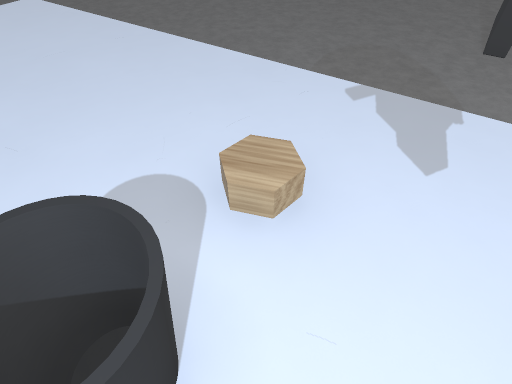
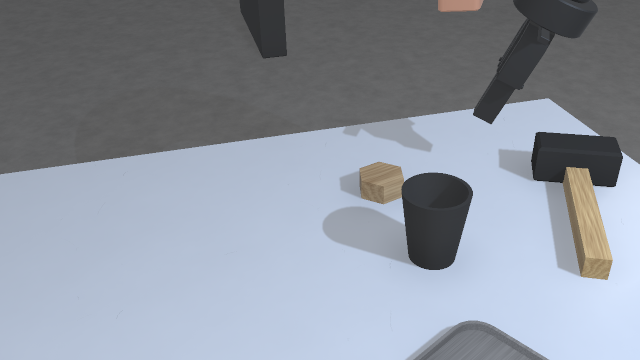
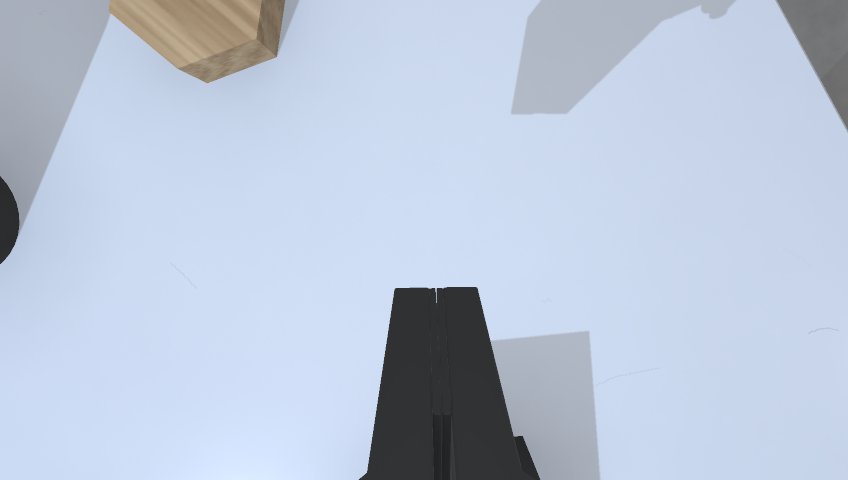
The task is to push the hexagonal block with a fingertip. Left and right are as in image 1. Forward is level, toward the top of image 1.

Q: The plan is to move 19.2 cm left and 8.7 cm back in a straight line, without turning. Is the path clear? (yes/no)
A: no
